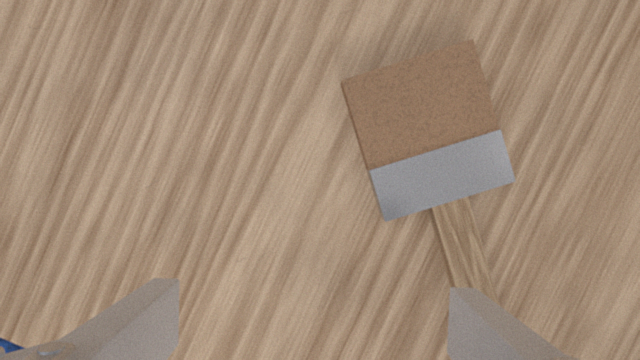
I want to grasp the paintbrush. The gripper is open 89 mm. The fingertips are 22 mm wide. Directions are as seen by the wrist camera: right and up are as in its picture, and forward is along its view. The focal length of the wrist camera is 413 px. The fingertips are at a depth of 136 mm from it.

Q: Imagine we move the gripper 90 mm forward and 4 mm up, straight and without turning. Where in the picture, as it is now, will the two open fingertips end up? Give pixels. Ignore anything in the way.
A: [234, 251] and [397, 256]

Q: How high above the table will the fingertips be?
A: -13 mm

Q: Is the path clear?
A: No.

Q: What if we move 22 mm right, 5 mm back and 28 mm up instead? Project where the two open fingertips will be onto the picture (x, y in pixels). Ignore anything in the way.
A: [243, 228] and [522, 237]

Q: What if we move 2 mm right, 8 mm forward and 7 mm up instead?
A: [192, 284] and [447, 292]

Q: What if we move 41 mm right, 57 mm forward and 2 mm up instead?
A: [307, 269] and [497, 275]

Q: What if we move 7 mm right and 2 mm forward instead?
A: [201, 310] and [467, 318]

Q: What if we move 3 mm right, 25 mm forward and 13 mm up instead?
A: [209, 258] and [437, 265]
